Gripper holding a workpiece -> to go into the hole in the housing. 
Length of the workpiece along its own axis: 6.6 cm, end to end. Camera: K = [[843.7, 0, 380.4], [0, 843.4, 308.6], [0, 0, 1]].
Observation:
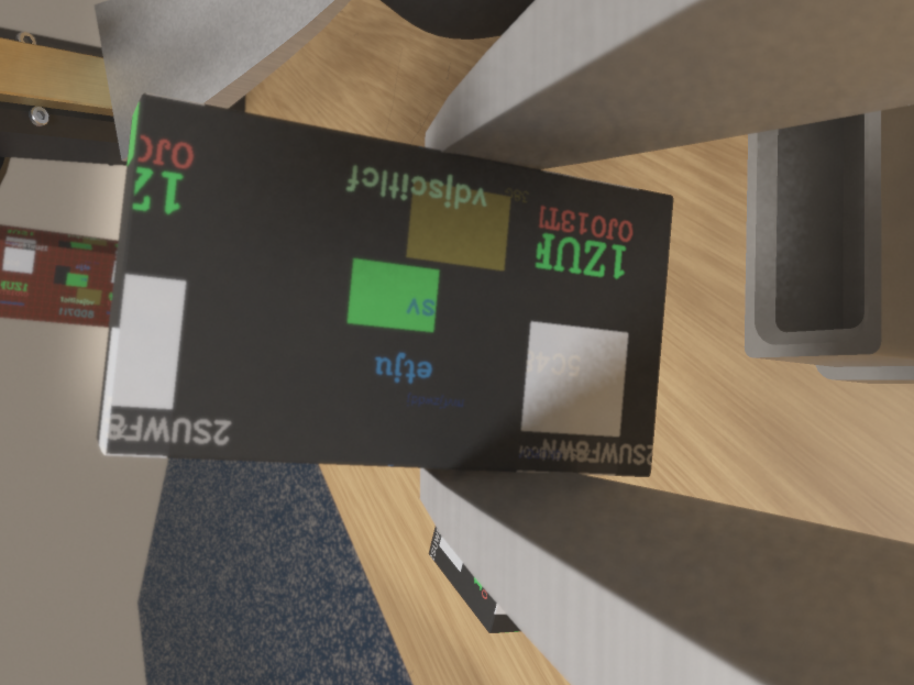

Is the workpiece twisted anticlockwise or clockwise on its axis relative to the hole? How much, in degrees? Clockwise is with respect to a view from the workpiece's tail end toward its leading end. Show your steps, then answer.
Across its leading end, its midline runs from [624, 470] to [647, 200]
Matched to the hole, that would run from [630, 472] to [640, 201]
So it's rolled about 4° clockwise
Final answer: clockwise, 4 degrees
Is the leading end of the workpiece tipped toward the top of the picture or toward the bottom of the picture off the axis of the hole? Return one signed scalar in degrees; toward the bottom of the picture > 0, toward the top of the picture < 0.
0
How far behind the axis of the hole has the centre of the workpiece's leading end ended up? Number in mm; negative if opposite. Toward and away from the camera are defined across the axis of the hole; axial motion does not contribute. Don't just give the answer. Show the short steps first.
Leading end at [635, 334], hole at [808, 190]
Gap along the axis ≈ 24.1 mm
Pushed straight in, it lands at [766, 350]
Its miss has a component of 4.3 px away from the viewer
Scale that way ≈ 5.82 px/mm
Offset = 4.3 / 5.82 = 0.7 mm
Final answer: +0.7
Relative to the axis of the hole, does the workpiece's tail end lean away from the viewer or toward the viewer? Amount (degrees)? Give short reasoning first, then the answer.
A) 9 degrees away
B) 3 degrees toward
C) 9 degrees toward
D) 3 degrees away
If it were straight, the workpiece would be seen about 49° from end-on
It's seen about 52° from end-on
Its tail end leans 52 - 49 = 3° away from the viewer, so its leading end points toward the viewer
Final answer: D
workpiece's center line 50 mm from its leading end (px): [270, 291]
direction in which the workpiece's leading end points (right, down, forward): [0.92, 0.11, 0.37]
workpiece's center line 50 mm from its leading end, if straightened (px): [275, 291]
